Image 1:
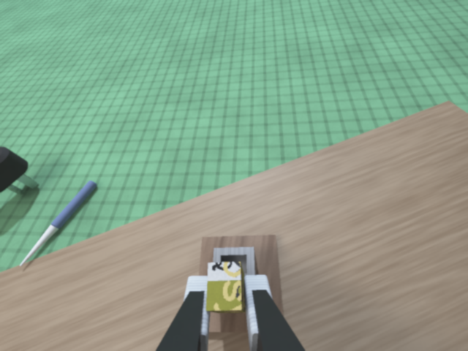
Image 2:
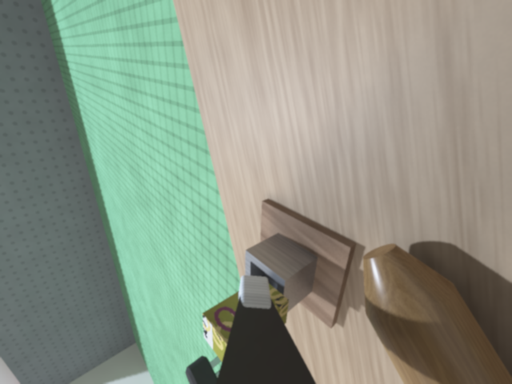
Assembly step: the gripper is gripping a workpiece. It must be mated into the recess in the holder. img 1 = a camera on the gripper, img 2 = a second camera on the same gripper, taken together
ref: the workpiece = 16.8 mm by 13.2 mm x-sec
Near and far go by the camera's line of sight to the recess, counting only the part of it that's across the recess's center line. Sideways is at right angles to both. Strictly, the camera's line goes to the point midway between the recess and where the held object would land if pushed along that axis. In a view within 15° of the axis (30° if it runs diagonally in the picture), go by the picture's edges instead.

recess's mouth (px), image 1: (233, 272)
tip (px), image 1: (231, 293)
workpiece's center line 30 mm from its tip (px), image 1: (224, 285)
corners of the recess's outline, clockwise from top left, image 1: (220, 255), (246, 254), (247, 291), (219, 291)
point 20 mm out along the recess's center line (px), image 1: (227, 264)
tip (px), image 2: (273, 299)
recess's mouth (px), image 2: (262, 282)
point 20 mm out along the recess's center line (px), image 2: (228, 305)
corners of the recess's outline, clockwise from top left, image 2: (250, 260), (277, 282), (275, 305), (250, 283)
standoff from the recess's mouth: 2.8 mm
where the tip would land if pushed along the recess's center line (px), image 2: (277, 296)
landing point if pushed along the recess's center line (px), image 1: (232, 293)

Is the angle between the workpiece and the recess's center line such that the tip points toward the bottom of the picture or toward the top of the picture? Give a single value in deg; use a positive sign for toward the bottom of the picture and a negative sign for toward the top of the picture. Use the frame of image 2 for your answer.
1.4

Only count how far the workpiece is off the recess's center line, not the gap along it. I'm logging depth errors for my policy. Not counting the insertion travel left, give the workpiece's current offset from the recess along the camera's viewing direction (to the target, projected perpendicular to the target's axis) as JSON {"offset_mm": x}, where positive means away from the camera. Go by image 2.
{"offset_mm": -5.2}

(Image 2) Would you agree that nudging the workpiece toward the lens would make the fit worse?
Yes
